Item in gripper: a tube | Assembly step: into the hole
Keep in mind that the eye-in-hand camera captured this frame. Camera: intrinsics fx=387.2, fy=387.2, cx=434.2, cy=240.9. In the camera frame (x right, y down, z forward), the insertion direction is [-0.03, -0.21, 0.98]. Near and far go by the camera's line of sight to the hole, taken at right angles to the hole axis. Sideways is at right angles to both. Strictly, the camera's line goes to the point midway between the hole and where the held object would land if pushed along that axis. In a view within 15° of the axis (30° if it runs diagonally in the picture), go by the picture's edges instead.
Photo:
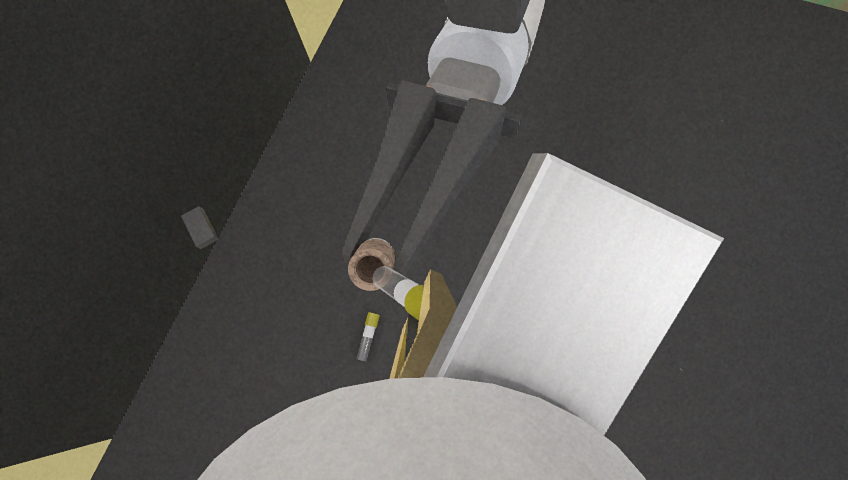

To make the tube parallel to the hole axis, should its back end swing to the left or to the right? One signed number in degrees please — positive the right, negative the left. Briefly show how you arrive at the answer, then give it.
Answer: Tip at [382, 276]
30 mm back along its center line: [415, 298]
If it were straight, that would be at [373, 301]
The difference has a component of 37.8 px to the right
At about 2.77 px/mm, that's 37.8 / 2.77 = 13.6 mm
Its back end leans asin(13.6 / 30) = 27° that way, so its tip points to the left
=> -27
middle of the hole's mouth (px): [370, 269]
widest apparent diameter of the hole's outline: 29 px
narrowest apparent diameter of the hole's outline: 27 px
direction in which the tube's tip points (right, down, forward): [-0.52, -0.19, 0.84]
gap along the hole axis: 2.6 mm
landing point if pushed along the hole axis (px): [382, 274]
